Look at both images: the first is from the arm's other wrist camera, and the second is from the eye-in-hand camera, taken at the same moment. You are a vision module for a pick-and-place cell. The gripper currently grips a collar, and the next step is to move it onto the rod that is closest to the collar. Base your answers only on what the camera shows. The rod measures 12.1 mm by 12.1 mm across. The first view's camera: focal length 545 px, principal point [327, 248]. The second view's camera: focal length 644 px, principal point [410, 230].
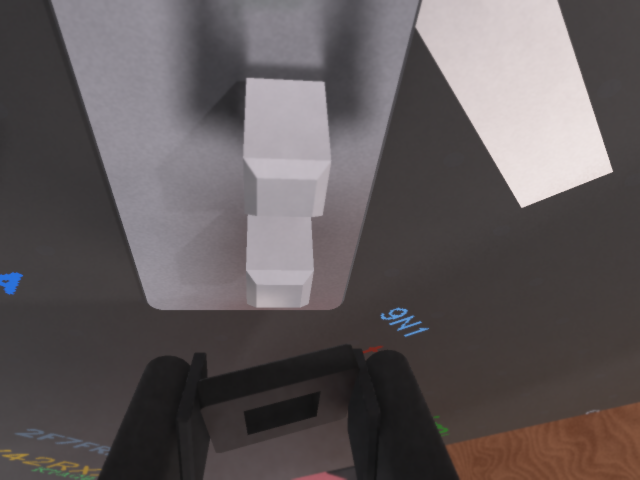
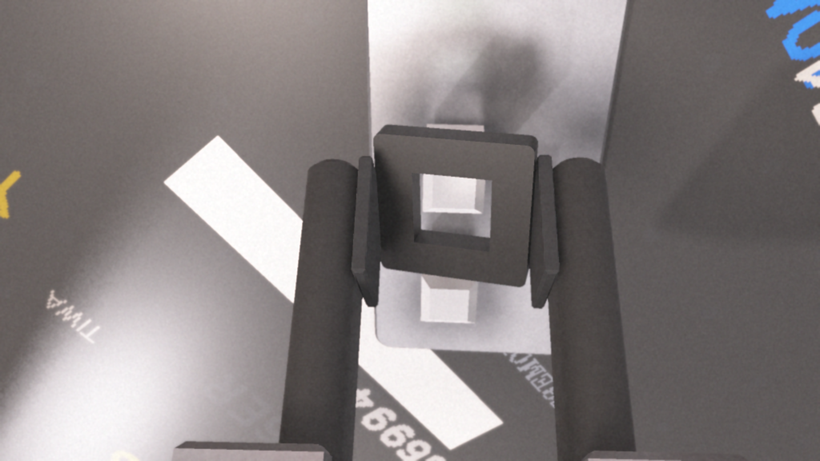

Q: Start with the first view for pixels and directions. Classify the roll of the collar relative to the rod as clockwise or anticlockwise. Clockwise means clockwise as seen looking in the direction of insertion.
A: Anticlockwise

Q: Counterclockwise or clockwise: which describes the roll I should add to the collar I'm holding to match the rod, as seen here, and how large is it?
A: Clockwise, 2°.

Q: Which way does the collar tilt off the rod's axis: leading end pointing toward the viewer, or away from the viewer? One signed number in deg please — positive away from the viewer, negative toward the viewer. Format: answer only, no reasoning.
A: 0

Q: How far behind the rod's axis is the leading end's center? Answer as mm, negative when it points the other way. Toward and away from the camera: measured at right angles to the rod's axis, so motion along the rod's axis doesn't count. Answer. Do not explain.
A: 5.8

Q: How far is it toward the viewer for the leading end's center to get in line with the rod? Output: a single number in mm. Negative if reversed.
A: 5.8

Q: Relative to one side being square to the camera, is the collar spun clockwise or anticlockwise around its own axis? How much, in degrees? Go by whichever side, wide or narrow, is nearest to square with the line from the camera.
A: 5° clockwise

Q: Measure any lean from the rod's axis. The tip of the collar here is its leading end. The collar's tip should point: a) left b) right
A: b

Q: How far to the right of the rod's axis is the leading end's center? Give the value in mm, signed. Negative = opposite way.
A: -0.6

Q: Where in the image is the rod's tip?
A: [279, 296]

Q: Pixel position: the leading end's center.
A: [276, 389]

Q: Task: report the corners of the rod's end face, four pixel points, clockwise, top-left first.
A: [256, 284], [303, 284], [299, 307], [256, 307]

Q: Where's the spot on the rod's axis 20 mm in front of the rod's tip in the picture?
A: [280, 401]

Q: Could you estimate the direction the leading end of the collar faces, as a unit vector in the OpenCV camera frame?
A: [-0.29, -0.79, 0.54]

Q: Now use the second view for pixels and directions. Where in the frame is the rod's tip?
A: [454, 189]

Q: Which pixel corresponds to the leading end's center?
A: [457, 200]

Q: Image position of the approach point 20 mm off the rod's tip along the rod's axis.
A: [453, 243]

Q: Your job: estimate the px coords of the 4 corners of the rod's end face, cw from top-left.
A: [433, 169], [476, 170], [474, 209], [432, 207]

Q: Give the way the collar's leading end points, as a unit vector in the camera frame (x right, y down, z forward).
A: [0.29, -0.48, 0.83]

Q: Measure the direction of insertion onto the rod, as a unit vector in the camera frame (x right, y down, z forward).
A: [0.06, -0.50, 0.86]

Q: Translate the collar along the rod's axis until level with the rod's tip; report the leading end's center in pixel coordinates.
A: [457, 162]

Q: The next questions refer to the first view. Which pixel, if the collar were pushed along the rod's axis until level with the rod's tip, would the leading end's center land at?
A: [276, 311]

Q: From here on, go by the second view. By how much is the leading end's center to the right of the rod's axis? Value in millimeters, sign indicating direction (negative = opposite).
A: 0.6
